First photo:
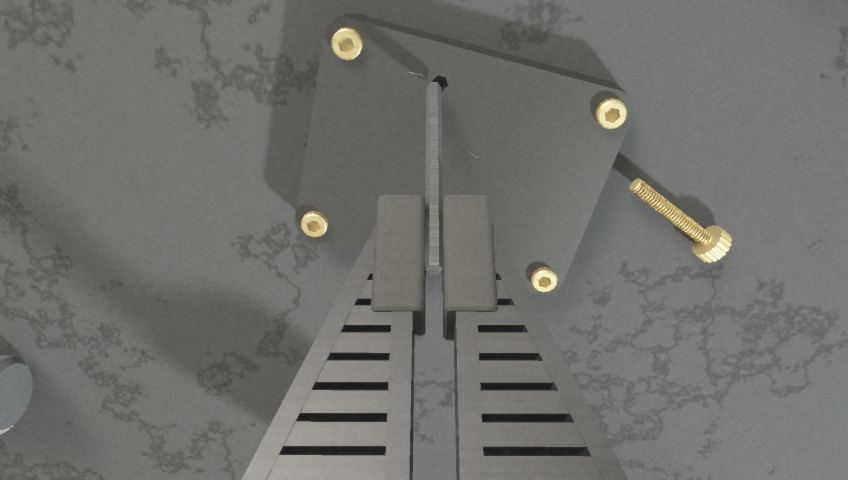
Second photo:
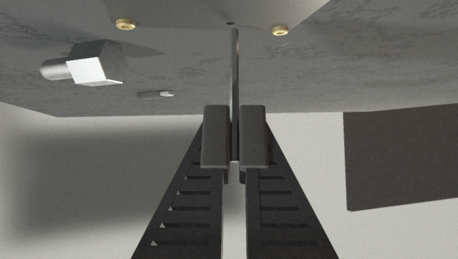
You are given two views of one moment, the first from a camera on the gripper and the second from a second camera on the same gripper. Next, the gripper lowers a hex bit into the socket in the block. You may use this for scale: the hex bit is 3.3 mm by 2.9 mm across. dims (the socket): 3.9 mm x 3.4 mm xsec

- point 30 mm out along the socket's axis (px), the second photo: (233, 97)

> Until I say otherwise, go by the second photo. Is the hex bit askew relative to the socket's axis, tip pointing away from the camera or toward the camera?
away

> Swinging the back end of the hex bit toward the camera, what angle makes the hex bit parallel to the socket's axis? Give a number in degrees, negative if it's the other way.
-20

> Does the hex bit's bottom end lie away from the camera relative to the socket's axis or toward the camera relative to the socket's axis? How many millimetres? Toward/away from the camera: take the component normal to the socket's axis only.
toward, 0.2 mm
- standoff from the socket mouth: 2.8 mm
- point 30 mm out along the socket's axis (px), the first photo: (436, 120)
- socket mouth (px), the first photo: (440, 83)

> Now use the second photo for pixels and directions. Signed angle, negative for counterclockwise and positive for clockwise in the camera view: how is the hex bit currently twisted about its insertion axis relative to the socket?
-14°
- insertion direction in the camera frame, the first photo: [0.05, -0.46, 0.89]
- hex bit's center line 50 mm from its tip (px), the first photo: (434, 248)
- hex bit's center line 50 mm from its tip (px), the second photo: (234, 148)
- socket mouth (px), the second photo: (230, 23)
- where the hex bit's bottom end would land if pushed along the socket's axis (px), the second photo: (234, 23)
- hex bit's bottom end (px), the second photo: (234, 29)
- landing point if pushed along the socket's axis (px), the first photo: (434, 84)

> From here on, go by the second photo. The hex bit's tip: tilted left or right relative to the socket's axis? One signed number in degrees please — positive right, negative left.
2
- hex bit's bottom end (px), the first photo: (433, 86)

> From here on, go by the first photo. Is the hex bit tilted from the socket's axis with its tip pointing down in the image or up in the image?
up

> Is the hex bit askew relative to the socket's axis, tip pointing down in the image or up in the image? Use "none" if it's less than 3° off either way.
up

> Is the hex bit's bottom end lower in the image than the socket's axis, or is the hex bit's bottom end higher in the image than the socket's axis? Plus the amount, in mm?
lower, 0.2 mm
